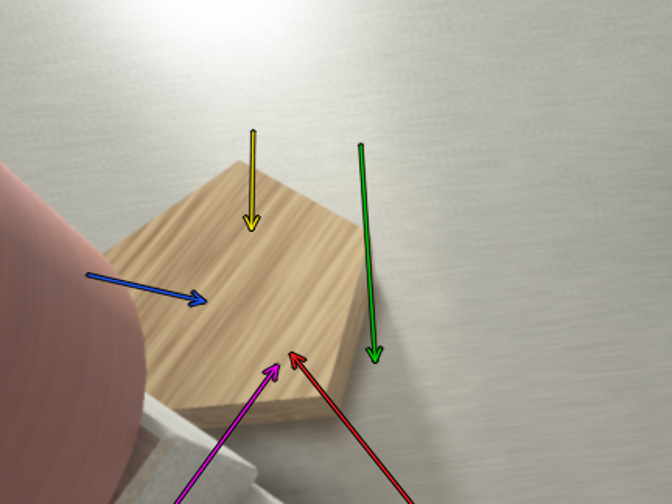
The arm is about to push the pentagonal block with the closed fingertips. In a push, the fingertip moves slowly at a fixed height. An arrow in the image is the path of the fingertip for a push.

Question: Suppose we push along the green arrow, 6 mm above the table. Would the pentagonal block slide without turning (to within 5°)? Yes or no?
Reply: No
